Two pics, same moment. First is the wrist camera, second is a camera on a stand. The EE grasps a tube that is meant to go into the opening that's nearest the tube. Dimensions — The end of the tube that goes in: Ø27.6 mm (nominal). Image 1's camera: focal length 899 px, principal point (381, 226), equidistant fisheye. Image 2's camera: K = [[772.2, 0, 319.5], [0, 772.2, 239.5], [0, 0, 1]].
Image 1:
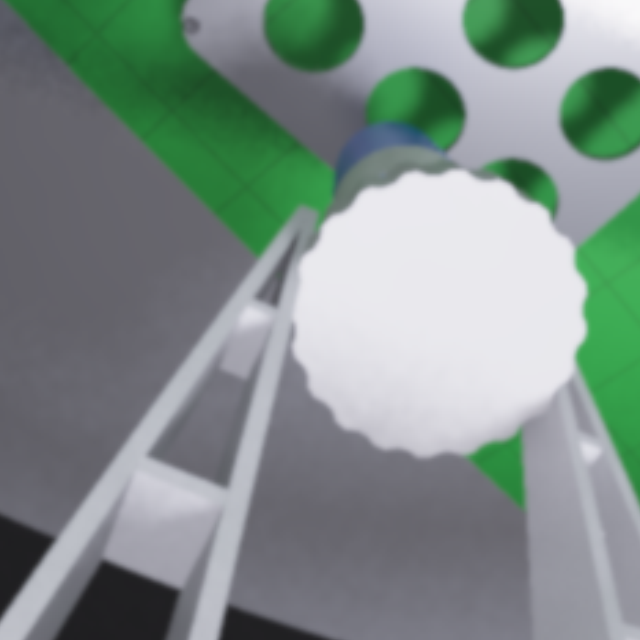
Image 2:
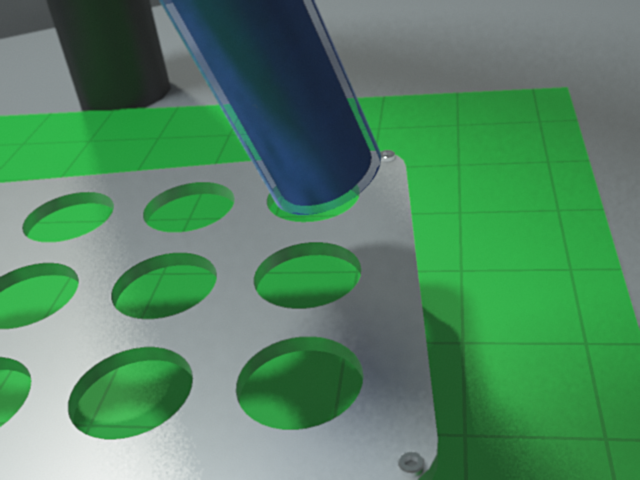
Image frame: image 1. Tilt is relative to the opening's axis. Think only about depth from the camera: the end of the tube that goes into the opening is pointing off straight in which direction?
Away from the camera

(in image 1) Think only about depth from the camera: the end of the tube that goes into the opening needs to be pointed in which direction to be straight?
Toward the camera

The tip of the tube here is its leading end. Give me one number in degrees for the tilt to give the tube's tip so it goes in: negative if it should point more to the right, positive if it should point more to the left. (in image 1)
-4°

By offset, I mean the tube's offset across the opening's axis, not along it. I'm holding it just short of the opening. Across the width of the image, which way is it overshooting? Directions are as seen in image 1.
To the left.

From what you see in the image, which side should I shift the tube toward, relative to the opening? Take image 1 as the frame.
The right

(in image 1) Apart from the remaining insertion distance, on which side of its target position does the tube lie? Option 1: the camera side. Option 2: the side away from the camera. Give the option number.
2
